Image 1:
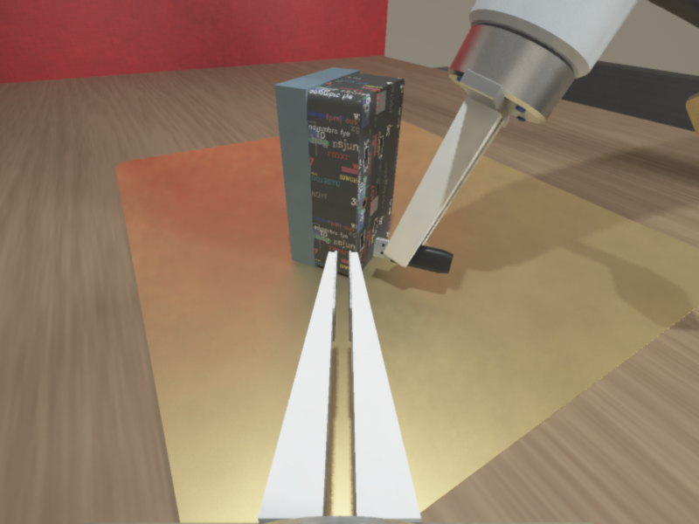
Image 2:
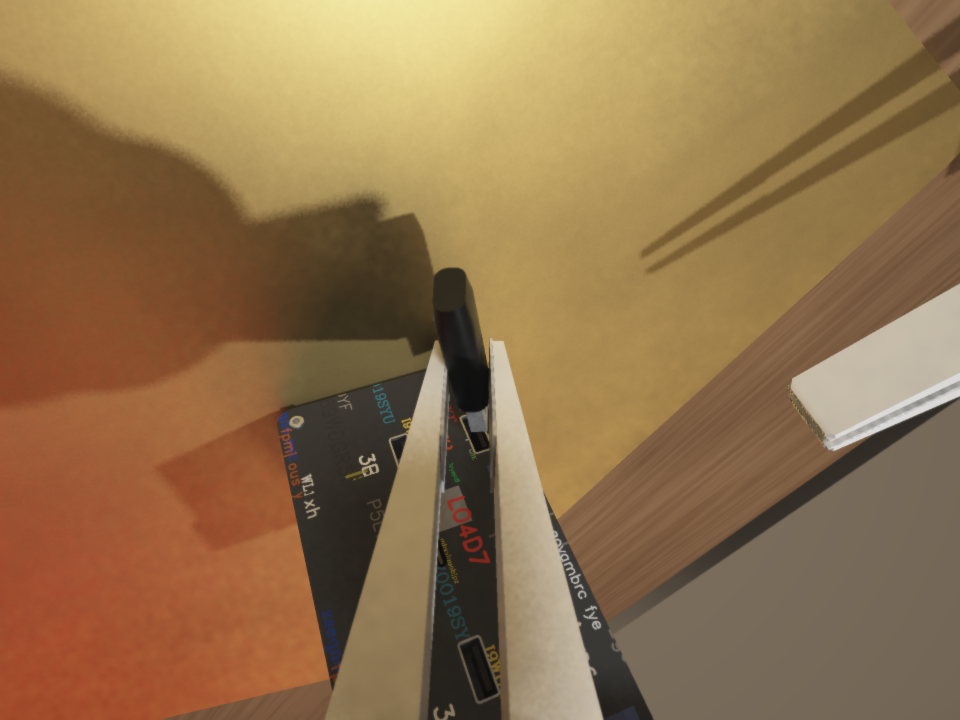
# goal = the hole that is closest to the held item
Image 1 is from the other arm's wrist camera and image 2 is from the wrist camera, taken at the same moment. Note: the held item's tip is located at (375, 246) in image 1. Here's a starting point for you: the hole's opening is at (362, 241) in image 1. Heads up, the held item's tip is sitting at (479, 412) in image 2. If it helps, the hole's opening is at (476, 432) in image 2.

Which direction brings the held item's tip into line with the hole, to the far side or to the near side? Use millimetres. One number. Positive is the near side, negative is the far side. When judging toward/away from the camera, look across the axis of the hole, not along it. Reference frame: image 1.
-1

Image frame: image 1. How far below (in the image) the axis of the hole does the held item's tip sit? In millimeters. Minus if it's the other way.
0

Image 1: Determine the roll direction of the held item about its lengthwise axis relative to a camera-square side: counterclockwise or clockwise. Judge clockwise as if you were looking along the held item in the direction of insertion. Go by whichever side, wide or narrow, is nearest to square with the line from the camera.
Counterclockwise

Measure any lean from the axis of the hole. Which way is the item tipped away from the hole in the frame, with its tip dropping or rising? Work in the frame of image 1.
dropping

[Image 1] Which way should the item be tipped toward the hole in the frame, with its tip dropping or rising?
rising

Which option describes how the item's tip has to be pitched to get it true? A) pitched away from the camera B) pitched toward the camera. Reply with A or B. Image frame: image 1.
A

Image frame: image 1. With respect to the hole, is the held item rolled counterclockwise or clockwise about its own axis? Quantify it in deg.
Clockwise, 21°

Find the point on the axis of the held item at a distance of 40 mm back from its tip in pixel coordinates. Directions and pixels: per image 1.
(436, 260)

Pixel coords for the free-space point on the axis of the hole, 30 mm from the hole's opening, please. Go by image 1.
(404, 254)

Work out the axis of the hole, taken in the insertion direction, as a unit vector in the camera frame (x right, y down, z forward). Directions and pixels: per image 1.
[-0.89, -0.29, 0.36]

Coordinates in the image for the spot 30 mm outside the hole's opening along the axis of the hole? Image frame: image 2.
(478, 367)

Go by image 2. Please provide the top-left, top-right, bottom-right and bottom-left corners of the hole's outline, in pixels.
(460, 417), (476, 413), (491, 447), (475, 452)

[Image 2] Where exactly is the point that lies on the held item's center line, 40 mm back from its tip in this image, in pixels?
(456, 317)

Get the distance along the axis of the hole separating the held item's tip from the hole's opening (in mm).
10 mm

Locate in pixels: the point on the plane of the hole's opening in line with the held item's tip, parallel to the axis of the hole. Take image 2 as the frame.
(478, 431)

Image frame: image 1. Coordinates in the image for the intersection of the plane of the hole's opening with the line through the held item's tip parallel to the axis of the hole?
(361, 242)
